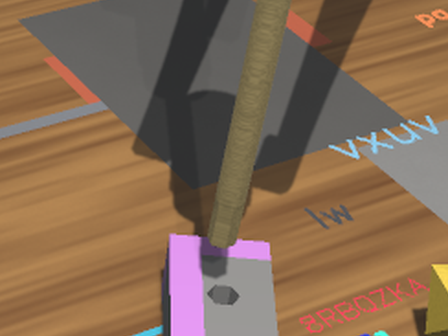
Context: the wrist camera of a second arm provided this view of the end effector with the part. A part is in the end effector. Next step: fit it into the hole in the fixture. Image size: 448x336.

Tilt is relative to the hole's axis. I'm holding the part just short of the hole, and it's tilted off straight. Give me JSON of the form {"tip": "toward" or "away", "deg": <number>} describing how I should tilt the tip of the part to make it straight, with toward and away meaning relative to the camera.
{"tip": "away", "deg": 3}

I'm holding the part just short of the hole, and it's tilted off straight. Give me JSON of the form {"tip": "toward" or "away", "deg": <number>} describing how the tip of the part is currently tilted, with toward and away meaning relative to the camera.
{"tip": "toward", "deg": 3}

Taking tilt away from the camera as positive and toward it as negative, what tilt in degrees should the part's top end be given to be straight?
-3°

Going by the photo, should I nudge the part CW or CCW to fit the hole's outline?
Nudge it 18° CCW.

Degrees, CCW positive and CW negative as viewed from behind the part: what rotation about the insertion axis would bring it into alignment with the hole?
18°

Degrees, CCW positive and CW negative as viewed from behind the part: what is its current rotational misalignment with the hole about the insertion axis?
-18°

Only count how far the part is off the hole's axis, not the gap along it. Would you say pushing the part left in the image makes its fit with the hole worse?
Yes

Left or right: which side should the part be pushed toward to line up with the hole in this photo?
right

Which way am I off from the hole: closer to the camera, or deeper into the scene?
Deeper into the scene.

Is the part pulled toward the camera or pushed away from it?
pushed

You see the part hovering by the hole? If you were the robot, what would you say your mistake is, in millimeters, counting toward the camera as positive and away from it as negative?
-3 mm
